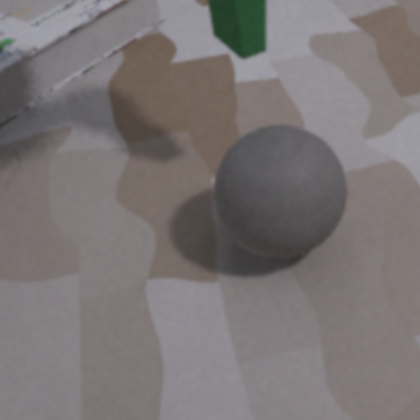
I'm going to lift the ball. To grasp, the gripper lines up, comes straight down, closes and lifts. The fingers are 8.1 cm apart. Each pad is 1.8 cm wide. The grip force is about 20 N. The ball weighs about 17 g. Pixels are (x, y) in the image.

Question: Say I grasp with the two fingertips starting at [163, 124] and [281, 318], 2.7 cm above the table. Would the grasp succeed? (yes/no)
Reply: no
